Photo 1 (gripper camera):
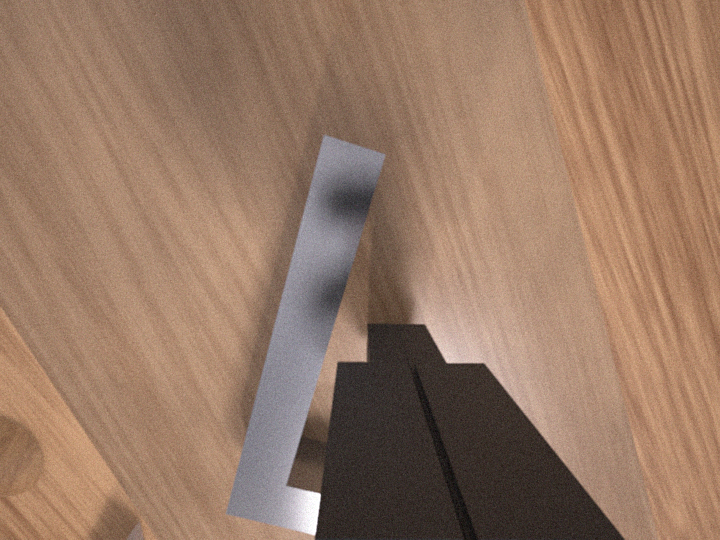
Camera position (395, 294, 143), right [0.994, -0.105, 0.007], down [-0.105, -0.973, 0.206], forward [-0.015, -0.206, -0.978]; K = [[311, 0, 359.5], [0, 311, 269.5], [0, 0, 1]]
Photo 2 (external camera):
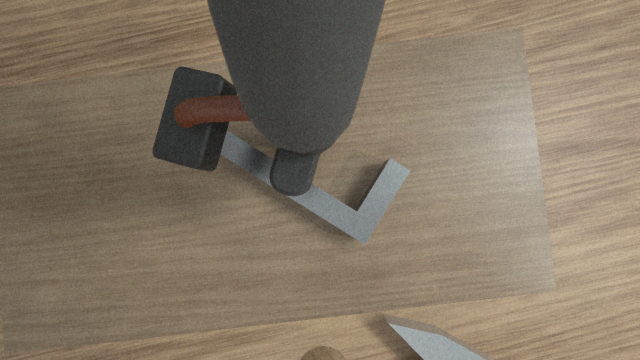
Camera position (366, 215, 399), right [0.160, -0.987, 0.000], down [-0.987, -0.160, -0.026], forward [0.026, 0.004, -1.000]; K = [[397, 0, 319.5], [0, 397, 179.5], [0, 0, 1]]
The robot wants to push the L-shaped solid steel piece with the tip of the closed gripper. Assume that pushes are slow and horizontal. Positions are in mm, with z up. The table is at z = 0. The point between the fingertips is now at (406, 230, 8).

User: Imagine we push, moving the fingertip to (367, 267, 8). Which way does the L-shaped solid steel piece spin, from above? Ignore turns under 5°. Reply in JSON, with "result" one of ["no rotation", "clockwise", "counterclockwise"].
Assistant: {"result": "counterclockwise"}
